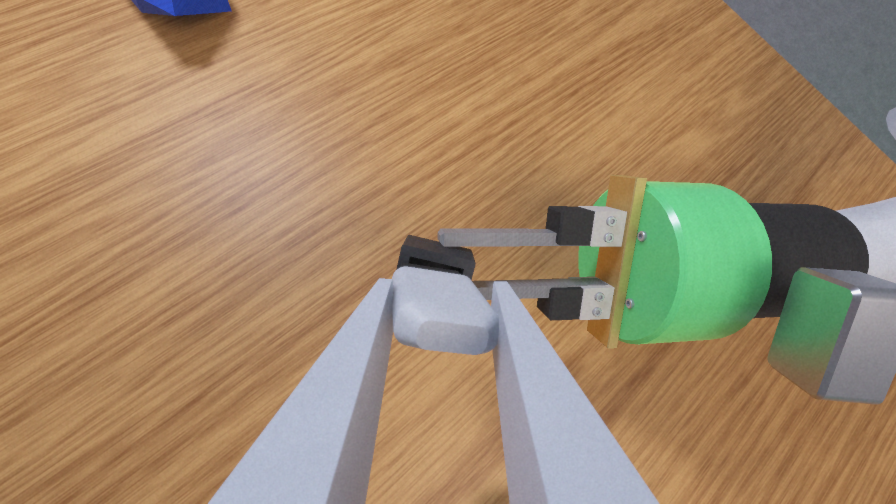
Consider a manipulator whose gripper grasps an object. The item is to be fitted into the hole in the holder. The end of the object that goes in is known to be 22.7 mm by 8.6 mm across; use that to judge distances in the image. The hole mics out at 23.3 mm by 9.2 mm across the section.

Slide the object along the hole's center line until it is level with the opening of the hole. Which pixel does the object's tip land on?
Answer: (428, 270)

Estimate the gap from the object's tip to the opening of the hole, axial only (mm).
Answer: 9.9

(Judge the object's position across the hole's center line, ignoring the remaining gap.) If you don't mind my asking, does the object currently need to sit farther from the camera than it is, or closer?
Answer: farther

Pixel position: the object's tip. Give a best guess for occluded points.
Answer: (427, 276)

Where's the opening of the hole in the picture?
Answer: (434, 273)

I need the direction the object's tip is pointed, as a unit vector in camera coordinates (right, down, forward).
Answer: [-0.17, -0.23, 0.96]

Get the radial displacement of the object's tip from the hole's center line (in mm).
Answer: 2.6
